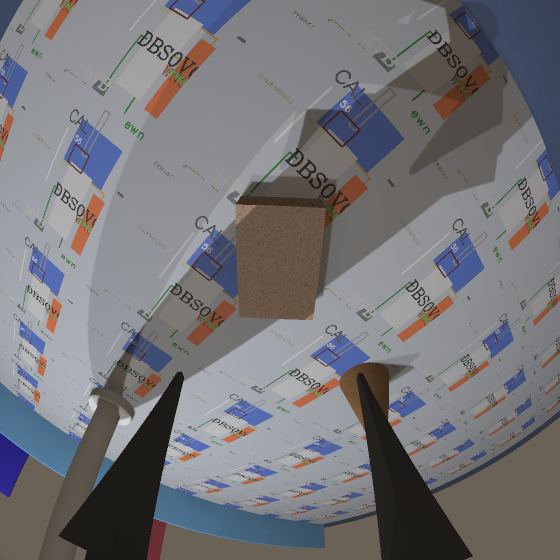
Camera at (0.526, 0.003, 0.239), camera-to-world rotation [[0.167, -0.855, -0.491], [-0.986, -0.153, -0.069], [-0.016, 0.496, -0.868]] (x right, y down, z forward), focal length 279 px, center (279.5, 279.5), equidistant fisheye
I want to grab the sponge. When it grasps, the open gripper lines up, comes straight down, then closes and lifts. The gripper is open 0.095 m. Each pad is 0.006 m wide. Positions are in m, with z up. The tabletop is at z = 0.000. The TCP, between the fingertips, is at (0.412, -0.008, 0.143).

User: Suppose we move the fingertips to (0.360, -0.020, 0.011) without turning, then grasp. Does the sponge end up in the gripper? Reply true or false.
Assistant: false

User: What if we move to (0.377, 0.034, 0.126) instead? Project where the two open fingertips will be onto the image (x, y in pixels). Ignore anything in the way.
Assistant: (136, 375) and (270, 384)

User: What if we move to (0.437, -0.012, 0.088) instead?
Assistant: (210, 285) and (357, 284)

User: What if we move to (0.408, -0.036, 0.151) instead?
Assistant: (230, 399) and (402, 392)

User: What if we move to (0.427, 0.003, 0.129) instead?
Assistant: (168, 334) and (341, 335)

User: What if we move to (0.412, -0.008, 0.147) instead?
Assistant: (181, 380) and (358, 381)

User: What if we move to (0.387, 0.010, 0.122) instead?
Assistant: (168, 369) and (310, 374)

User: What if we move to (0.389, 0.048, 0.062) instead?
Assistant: (148, 306) and (258, 307)
